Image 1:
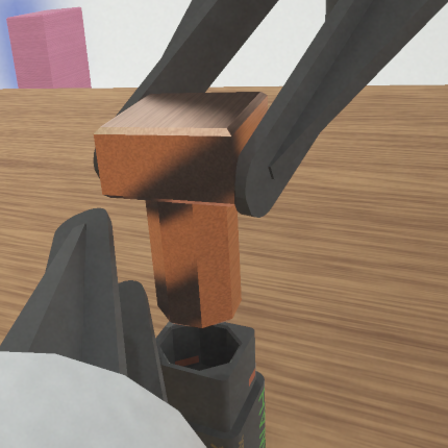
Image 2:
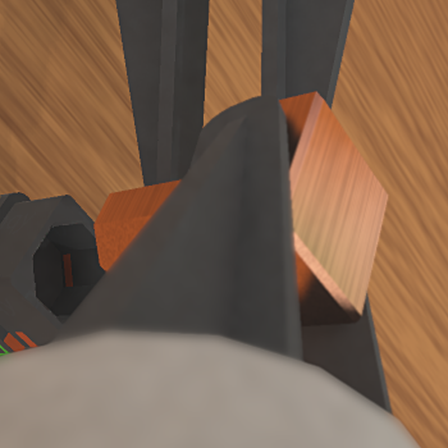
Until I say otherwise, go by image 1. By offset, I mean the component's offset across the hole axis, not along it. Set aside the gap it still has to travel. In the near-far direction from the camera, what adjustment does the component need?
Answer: Move it farther from the camera.
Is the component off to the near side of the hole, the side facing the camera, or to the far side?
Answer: near
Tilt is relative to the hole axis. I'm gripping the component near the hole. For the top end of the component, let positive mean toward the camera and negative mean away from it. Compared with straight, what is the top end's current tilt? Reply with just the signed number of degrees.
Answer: 2
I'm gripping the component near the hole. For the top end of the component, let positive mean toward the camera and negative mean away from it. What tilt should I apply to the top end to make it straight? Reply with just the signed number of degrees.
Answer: -2
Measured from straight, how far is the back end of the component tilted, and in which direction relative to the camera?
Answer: 2°, toward the camera
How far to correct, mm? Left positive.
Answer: 0.6 mm
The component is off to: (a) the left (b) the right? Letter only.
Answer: b
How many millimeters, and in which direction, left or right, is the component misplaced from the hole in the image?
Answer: 0.6 mm, right
